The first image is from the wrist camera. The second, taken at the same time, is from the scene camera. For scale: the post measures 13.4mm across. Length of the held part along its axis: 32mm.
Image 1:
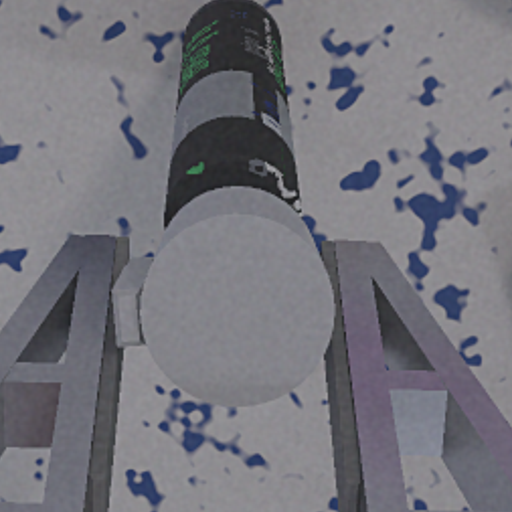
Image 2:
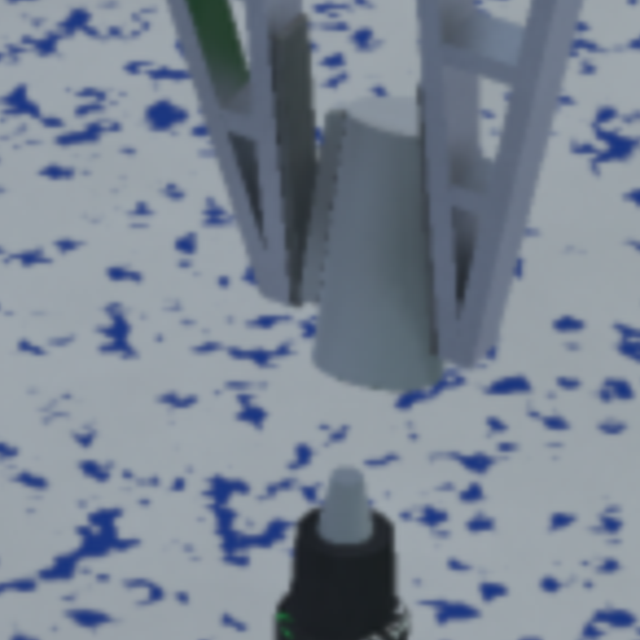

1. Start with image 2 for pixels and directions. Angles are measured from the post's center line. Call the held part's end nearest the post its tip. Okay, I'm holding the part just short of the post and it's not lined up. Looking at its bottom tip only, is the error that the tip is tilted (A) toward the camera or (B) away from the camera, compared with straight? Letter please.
A
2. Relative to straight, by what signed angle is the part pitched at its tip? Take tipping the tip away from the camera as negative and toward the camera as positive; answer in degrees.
+11°
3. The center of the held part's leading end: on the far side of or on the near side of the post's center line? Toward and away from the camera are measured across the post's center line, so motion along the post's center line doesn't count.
Far side
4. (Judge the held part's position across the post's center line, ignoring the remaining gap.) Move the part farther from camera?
No
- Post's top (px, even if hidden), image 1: (233, 278)
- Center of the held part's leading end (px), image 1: (237, 266)
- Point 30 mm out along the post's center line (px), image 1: (234, 388)
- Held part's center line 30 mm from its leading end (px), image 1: (237, 307)
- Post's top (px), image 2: (347, 475)
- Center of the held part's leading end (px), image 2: (376, 368)
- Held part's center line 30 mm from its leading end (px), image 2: (411, 132)
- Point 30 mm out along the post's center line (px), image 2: (354, 258)
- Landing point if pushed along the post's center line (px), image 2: (373, 455)
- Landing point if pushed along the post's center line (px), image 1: (236, 228)
